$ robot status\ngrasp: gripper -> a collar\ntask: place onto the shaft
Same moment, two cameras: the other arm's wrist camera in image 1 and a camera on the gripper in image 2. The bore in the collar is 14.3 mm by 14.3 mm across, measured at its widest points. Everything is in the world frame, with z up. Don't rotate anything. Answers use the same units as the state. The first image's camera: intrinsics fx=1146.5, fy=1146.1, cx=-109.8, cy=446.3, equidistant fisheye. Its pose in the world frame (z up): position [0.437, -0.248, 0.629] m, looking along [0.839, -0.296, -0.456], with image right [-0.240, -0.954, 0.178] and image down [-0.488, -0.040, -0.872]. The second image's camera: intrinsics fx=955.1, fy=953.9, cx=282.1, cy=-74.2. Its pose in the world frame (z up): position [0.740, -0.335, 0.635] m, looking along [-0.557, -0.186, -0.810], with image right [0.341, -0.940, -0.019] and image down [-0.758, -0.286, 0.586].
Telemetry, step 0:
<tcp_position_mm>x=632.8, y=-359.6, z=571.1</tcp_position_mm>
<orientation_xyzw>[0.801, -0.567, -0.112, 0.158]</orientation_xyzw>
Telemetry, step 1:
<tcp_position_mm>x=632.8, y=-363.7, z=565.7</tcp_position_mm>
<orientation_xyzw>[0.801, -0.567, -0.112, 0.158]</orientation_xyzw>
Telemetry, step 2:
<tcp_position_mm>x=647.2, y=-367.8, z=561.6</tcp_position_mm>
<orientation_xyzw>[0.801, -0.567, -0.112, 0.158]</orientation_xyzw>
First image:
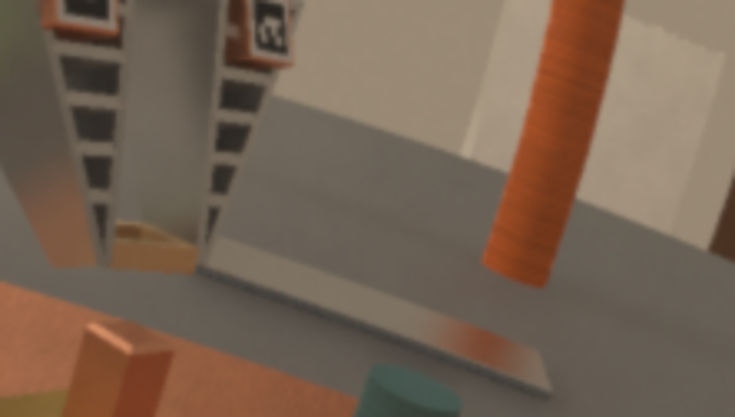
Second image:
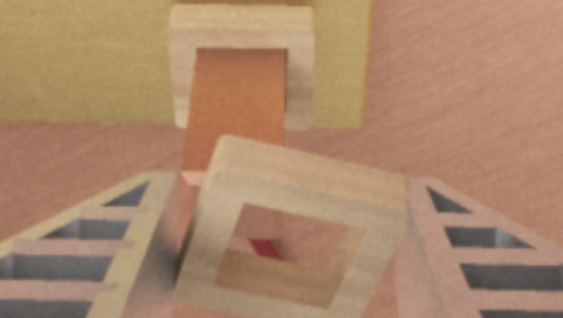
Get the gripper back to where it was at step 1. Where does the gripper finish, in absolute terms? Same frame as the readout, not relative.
x=632.8, y=-363.7, z=565.7
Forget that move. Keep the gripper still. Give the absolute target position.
x=647.2, y=-367.8, z=561.6
